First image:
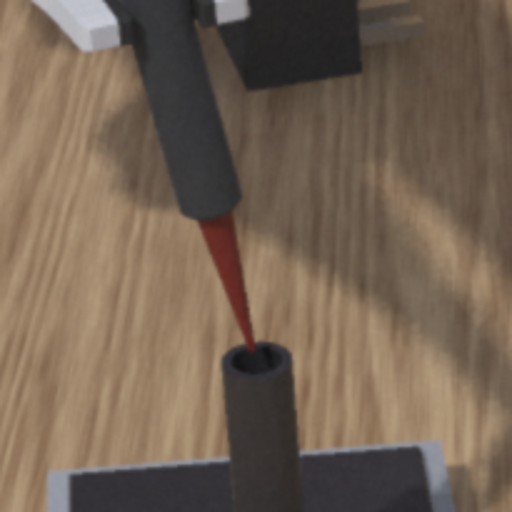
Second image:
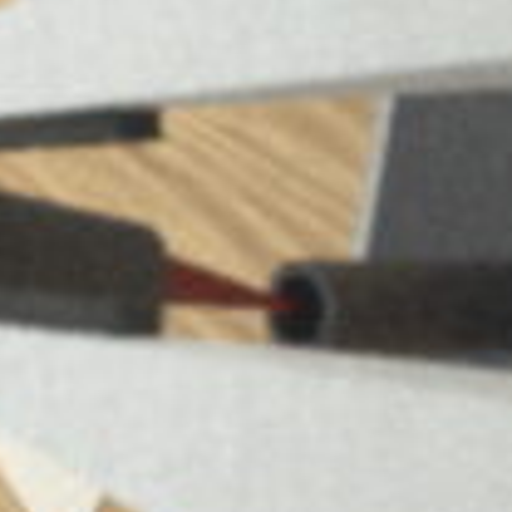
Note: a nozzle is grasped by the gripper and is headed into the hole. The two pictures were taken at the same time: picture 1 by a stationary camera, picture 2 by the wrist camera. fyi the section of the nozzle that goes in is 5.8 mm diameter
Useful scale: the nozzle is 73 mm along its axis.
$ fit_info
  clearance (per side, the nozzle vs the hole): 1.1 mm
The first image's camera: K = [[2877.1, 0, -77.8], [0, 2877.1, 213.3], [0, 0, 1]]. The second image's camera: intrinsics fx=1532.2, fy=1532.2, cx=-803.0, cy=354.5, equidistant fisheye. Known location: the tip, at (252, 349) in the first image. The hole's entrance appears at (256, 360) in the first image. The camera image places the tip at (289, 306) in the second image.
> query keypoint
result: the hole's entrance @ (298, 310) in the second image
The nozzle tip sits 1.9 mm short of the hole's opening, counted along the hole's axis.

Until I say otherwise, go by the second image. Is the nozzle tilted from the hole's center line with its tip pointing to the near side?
No
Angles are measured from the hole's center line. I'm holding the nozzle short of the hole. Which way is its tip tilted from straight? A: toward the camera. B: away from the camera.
B
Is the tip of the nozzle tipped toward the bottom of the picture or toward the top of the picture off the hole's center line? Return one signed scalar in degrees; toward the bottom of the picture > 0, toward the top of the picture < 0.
8
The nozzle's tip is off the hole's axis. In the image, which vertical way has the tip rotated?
Down
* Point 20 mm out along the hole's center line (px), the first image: (247, 247)
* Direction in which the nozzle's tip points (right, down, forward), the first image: [0.29, 0.87, 0.40]
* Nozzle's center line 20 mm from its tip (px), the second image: (171, 280)
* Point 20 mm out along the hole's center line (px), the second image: (166, 314)
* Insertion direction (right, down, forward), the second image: [0.99, -0.03, 0.10]
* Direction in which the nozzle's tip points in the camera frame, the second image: [0.97, 0.11, 0.21]
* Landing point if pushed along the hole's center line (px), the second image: (300, 306)
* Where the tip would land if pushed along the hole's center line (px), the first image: (253, 359)
